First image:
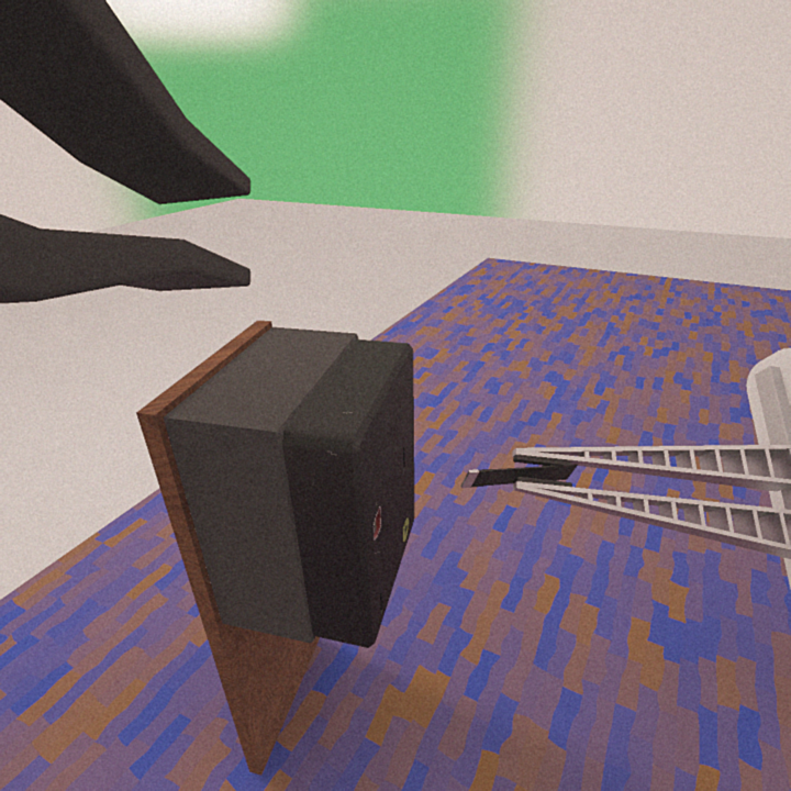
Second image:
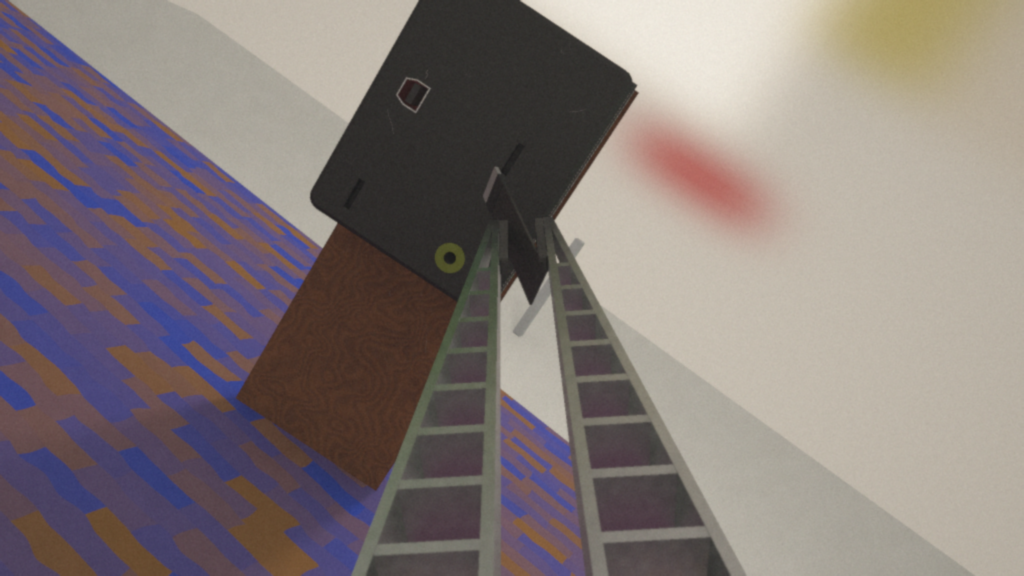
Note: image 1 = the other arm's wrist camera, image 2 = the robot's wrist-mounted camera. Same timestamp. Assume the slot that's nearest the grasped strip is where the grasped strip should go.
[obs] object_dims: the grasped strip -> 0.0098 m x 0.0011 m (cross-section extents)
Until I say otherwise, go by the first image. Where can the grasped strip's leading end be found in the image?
(465, 479)
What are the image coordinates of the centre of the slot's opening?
(404, 457)
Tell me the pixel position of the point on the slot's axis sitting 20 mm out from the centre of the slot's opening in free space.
(455, 464)
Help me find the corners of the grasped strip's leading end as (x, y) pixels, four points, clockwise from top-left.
(468, 470), (469, 472), (461, 488), (460, 485)
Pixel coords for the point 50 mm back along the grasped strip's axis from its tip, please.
(570, 472)
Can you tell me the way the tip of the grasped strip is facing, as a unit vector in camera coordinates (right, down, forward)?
[-0.94, 0.00, -0.35]
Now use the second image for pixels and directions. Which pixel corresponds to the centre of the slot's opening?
(512, 159)
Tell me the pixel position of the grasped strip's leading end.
(490, 181)
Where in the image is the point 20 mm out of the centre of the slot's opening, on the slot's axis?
(503, 159)
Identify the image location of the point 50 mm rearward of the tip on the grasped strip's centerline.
(537, 286)
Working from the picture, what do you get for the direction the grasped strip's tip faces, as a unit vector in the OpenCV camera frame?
[-0.24, -0.60, 0.76]
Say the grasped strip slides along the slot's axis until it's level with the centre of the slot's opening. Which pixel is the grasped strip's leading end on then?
(501, 179)
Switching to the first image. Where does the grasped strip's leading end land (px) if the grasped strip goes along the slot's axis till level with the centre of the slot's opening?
(404, 471)
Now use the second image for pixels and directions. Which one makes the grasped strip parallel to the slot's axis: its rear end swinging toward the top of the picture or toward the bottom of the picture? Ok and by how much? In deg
up, 27 degrees
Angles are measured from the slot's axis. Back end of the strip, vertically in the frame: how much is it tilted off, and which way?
27°, down
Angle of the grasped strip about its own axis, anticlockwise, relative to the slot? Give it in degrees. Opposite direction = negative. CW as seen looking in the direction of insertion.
13
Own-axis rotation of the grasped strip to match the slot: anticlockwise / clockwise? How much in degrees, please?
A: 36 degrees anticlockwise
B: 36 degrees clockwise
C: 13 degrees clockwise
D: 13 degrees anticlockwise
C
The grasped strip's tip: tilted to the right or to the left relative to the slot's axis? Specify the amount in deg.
left, 20 degrees
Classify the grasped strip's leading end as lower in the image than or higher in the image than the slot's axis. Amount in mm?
lower, 6.1 mm
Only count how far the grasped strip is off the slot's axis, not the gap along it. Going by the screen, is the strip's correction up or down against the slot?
The correction is up on the screen.
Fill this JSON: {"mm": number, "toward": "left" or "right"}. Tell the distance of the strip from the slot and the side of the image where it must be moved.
{"mm": 3.3, "toward": "right"}
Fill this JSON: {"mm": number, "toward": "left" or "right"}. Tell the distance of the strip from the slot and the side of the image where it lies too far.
{"mm": 3.3, "toward": "left"}
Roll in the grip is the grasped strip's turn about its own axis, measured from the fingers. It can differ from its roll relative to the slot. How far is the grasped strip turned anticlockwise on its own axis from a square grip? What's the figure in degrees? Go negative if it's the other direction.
-25
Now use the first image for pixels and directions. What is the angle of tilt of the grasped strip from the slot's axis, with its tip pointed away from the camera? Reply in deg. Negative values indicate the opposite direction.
-33
